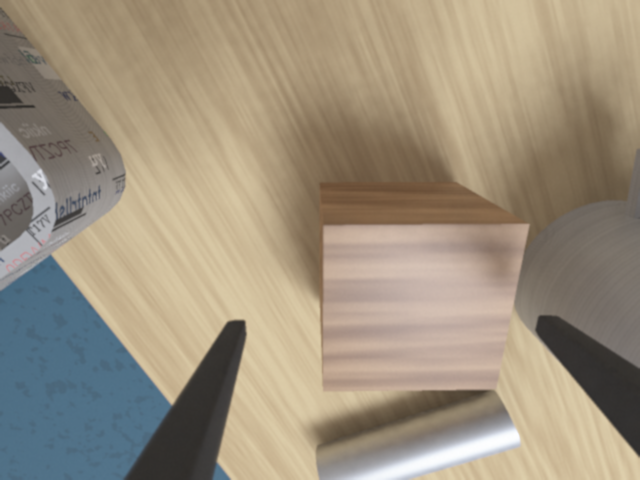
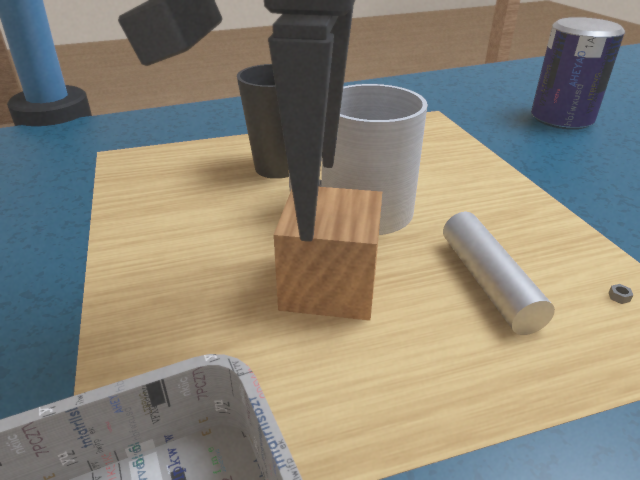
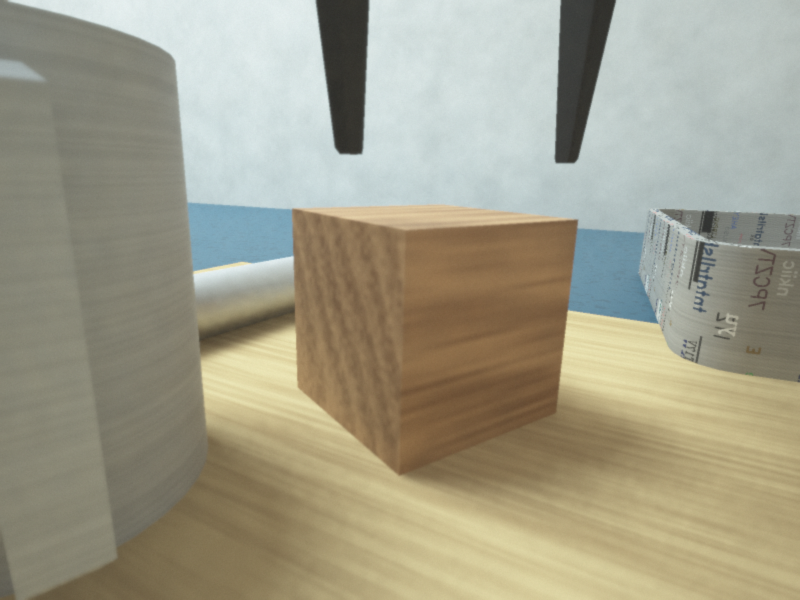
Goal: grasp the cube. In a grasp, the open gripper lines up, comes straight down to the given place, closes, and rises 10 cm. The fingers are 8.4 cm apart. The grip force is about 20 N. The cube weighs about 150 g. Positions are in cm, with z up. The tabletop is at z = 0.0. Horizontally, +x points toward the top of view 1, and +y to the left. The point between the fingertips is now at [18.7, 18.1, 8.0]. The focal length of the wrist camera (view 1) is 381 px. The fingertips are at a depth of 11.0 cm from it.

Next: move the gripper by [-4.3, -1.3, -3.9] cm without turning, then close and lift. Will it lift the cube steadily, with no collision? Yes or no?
No
